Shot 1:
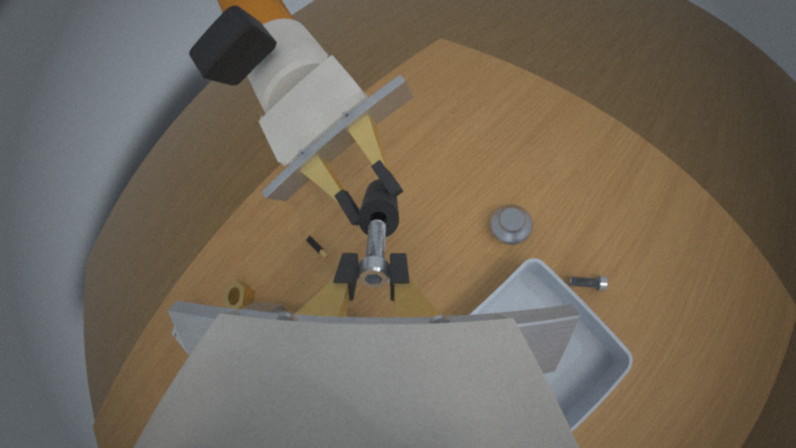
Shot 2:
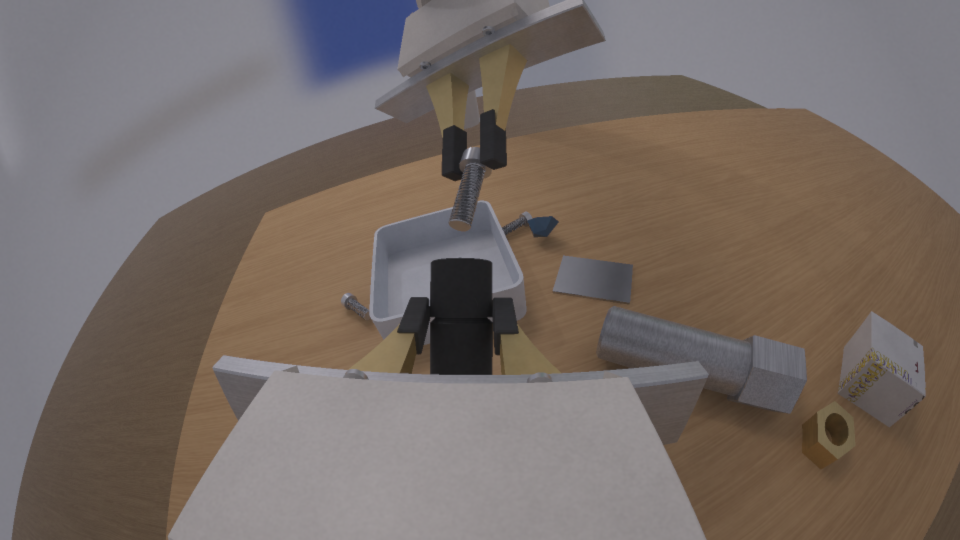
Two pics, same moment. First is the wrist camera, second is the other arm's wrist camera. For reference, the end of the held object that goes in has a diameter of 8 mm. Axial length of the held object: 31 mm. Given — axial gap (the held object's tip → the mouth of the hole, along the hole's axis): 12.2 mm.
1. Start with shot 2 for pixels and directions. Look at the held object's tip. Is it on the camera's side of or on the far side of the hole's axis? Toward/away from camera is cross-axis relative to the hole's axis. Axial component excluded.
camera's side
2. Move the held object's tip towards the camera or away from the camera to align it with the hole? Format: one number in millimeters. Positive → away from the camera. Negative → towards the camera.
1.1
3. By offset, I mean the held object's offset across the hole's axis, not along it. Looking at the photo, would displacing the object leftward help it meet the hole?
No
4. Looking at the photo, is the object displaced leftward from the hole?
Yes
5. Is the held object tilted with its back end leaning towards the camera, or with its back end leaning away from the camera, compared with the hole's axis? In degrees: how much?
away, 14°
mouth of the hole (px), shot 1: (378, 219)
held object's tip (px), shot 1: (377, 226)
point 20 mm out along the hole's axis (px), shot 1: (376, 235)
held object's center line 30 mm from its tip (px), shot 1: (373, 276)
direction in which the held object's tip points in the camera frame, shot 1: [-0.01, -0.64, 0.77]
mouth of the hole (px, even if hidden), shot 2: (461, 262)
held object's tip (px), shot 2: (459, 226)
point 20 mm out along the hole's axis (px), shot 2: (462, 205)
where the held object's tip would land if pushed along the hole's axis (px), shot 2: (459, 261)
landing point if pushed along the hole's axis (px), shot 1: (378, 217)
